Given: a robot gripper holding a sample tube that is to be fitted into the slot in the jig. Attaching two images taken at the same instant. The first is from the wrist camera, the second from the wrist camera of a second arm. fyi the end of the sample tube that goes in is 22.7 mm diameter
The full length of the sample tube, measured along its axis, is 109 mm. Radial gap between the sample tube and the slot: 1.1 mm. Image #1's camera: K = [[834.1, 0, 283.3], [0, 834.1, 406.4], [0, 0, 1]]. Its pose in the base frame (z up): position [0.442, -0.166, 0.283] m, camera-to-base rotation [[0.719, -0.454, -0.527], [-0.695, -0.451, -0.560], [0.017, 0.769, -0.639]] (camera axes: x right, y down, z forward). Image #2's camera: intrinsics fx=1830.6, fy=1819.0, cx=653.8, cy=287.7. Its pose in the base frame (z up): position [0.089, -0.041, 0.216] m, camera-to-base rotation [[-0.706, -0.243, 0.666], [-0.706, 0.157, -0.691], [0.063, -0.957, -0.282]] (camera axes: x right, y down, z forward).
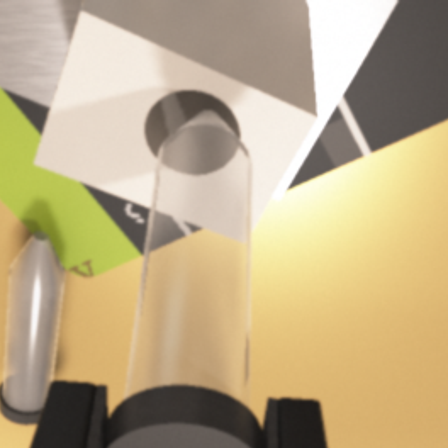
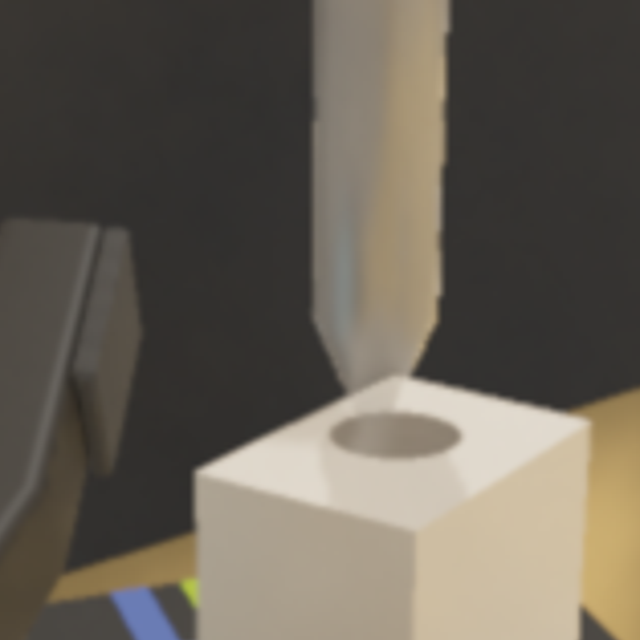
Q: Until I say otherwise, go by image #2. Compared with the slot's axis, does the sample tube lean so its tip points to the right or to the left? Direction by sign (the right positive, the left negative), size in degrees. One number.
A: 0

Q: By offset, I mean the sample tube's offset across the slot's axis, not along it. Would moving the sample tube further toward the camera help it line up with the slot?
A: Yes

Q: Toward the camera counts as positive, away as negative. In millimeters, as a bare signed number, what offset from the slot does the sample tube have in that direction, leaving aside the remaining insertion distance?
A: -5.0

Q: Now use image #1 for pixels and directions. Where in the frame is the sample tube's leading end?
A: (208, 120)

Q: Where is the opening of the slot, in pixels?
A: (192, 134)

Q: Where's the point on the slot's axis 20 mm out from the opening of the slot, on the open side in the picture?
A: (188, 180)

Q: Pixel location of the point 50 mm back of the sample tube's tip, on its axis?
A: (199, 248)

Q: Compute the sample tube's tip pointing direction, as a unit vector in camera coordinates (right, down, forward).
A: [-0.02, -0.77, 0.64]

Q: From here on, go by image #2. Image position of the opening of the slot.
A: (396, 434)

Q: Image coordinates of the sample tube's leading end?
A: (372, 417)

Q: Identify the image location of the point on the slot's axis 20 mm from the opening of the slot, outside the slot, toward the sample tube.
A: (398, 333)

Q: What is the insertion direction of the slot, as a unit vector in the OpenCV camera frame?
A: [-0.06, 0.96, 0.28]

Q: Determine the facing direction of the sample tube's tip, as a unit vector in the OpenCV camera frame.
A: [-0.06, 0.96, 0.28]

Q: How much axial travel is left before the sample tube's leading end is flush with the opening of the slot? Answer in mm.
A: 1.5 mm

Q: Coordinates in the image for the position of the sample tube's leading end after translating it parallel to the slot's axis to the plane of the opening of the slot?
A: (372, 424)

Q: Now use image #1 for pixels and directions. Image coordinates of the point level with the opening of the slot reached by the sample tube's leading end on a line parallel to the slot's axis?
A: (208, 116)

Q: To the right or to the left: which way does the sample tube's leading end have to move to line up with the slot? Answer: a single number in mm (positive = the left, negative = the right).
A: 3.7

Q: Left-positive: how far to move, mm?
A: 3.7 mm
